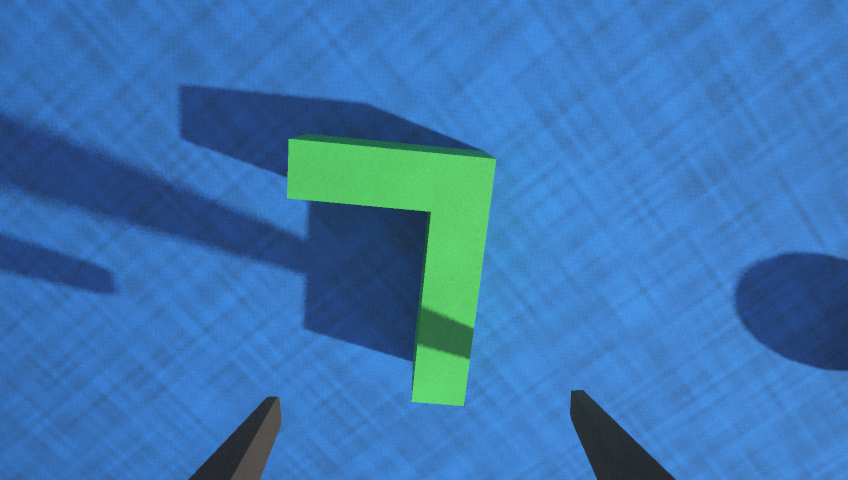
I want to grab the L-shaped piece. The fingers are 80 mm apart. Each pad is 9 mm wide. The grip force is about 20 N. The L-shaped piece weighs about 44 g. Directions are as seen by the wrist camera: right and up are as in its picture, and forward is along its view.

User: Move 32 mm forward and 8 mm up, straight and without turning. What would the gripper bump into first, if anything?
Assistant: Nothing
